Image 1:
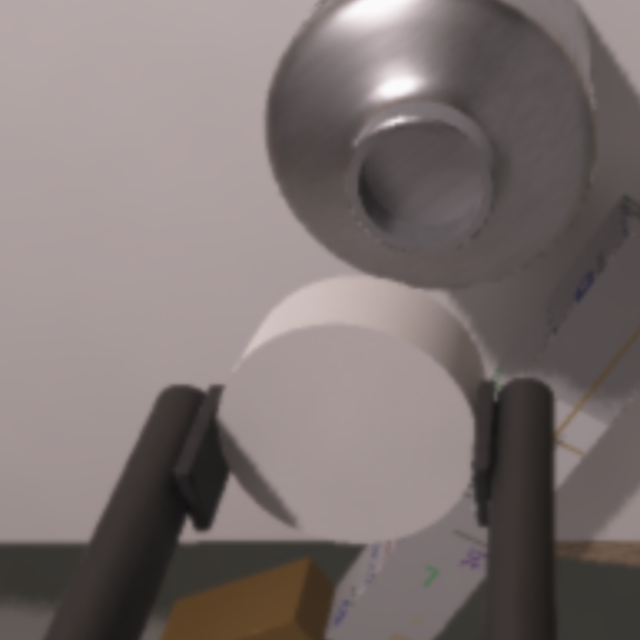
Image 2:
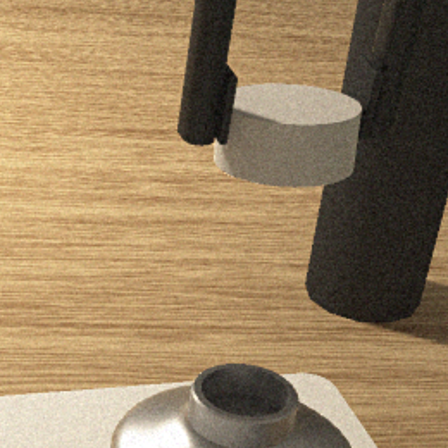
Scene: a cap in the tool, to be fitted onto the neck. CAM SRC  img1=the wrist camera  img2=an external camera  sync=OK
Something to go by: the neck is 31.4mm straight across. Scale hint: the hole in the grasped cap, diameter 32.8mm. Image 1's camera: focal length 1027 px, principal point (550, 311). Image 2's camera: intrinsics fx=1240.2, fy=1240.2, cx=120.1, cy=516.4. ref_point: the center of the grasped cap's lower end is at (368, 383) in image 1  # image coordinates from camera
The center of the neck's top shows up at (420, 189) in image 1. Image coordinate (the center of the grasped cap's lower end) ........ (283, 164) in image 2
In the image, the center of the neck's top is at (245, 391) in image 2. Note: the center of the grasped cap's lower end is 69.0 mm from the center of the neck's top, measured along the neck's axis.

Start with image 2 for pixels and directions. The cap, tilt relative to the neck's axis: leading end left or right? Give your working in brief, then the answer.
Leading end at (283, 164)
10 mm back along its center line: (287, 124)
If it were straight, that would be at (289, 125)
The difference has a component of 2.5 px left
At about 4.02 px/mm, that's 2.5 / 4.02 = 0.6 mm
Its back end leans asin(0.6 / 10) = 3° that way, so its leading end points right
Answer: Right

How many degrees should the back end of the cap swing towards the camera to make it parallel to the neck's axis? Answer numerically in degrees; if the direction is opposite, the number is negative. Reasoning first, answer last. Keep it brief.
Leading end at (283, 164)
10 mm back along its center line: (287, 124)
If it were straight, that would be at (289, 125)
The difference has a component of 1.1 px farther from the camera
At about 1.49 px/mm, that's 1.1 / 1.49 = 0.7 mm
Its back end leans asin(0.7 / 10) = 4° that way, so its leading end points closer to the camera
Answer: 4

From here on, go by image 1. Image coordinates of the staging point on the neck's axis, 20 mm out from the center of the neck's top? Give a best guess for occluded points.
(408, 234)

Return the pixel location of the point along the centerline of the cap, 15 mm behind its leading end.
(348, 438)

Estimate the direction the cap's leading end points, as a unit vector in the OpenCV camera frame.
[0.03, -0.44, 0.90]

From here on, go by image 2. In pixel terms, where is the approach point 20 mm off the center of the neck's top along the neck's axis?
(255, 331)

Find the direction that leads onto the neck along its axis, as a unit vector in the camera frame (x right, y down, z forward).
[-0.08, 0.77, 0.63]

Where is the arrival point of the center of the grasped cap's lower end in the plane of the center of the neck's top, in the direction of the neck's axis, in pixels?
(245, 390)

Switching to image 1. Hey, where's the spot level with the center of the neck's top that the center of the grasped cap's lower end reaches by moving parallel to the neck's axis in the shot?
(420, 188)

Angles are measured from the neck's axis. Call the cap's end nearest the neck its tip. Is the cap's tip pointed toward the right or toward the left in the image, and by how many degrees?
Toward the right, 3°

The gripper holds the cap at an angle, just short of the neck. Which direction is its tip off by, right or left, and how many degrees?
Right, 3 degrees
